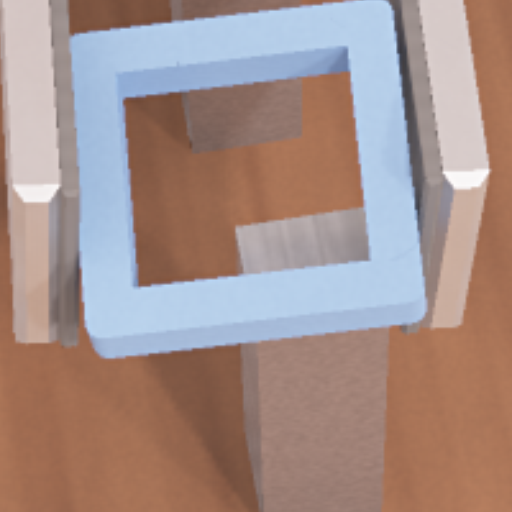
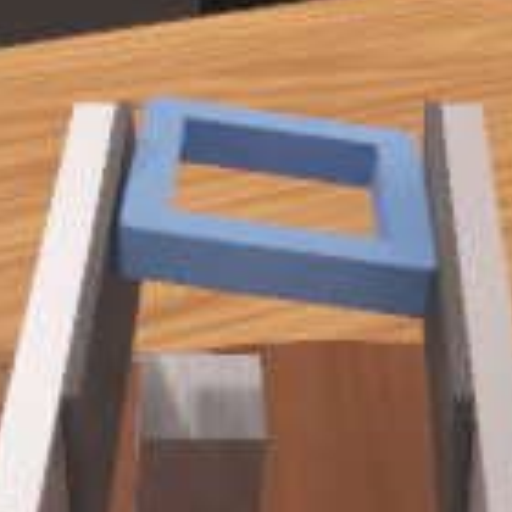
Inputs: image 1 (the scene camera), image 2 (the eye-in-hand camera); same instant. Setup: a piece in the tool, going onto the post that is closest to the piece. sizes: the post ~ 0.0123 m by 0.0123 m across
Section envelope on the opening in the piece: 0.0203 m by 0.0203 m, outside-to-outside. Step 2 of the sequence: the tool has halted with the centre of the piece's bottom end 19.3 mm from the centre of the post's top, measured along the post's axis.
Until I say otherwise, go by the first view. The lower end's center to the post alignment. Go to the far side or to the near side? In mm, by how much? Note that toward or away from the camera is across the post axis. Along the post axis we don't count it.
far side, 2.3 mm
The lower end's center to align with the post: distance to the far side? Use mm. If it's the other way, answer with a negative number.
2.3
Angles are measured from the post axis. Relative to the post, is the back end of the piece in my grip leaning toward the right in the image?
No
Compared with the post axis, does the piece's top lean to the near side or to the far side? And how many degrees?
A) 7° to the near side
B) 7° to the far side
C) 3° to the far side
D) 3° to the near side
A
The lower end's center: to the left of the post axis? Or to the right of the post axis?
left
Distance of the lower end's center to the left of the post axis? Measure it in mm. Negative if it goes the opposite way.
5.7
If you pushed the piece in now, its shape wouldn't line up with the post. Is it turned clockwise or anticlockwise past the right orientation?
It's turned clockwise past it.
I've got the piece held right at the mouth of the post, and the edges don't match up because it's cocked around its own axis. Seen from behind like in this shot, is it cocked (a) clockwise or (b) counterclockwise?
a
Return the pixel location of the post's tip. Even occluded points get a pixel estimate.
(311, 273)
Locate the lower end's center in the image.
(246, 189)
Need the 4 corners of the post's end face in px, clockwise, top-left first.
(235, 227), (364, 206), (389, 320), (257, 341)
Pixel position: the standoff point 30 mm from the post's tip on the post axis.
(310, 99)
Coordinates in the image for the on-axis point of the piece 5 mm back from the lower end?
(241, 165)
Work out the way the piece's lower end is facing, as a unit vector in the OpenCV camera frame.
[0.08, 0.34, 0.94]
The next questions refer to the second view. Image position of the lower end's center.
(273, 222)
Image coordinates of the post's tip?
(201, 394)
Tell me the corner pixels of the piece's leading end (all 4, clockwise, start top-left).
(141, 138), (407, 176), (430, 322), (110, 277)
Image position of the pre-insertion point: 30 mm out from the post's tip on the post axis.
(219, 132)
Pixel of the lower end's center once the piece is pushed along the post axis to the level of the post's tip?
(259, 385)
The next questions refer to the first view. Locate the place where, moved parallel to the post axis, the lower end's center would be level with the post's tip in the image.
(251, 296)
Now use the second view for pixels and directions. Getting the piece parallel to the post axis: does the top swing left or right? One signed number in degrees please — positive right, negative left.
-5
